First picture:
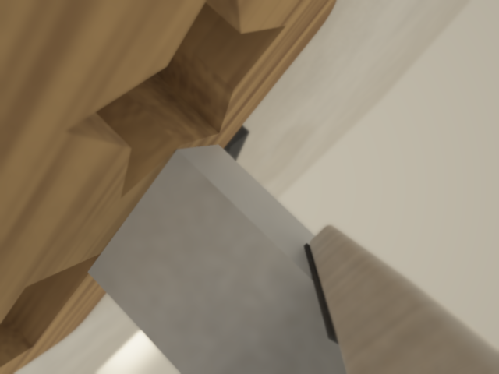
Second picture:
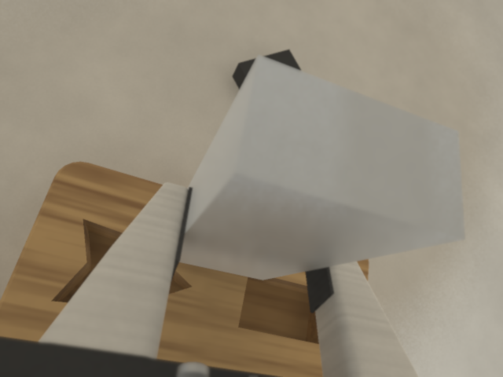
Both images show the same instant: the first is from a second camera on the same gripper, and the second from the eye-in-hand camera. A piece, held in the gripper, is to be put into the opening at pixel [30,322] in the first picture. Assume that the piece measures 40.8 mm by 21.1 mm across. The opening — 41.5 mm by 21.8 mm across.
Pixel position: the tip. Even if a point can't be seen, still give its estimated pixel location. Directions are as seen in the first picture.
(155, 206)

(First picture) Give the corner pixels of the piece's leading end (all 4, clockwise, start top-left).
(177, 149), (218, 144), (140, 245), (87, 272)

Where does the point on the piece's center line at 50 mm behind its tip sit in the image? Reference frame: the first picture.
(298, 351)

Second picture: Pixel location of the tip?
(220, 243)

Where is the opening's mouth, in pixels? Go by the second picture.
(290, 309)

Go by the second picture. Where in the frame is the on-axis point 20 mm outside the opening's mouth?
(313, 309)

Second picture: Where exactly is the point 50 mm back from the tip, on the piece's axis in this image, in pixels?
(263, 215)

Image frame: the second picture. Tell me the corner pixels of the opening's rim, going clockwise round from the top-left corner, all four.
(248, 271), (336, 293), (331, 346), (238, 327)

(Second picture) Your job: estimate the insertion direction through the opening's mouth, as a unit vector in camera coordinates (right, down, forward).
[-0.33, 0.30, 0.90]

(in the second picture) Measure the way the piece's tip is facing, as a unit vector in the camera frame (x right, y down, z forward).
[-0.32, 0.30, 0.90]

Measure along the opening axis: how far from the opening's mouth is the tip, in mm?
0 mm

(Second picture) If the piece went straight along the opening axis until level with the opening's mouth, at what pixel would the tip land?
(220, 244)

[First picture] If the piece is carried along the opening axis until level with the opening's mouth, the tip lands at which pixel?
(154, 205)

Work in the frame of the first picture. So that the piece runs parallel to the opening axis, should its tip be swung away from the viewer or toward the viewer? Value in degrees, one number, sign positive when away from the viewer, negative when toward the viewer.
0

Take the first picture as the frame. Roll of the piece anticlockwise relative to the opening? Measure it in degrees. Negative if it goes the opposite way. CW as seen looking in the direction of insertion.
+2

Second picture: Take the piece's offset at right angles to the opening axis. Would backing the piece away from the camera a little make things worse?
No

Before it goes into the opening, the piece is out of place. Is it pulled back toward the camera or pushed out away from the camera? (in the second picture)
Pulled back
